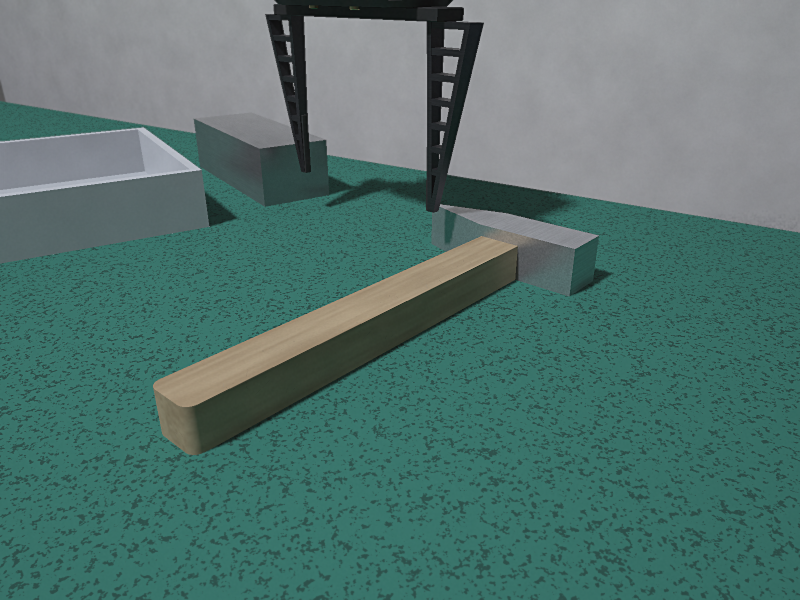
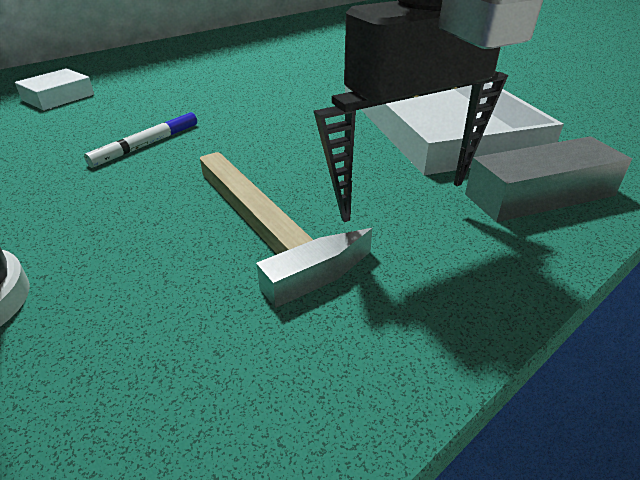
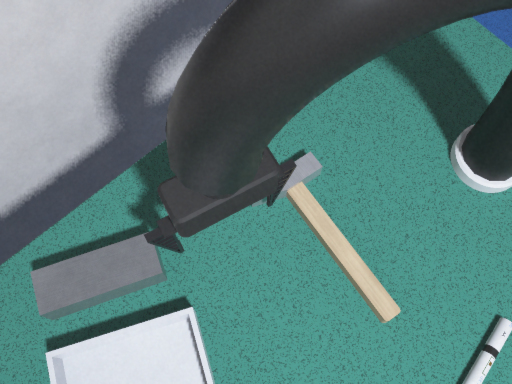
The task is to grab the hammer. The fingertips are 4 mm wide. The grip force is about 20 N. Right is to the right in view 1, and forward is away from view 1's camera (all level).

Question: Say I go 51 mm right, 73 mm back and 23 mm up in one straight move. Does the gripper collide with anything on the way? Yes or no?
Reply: No
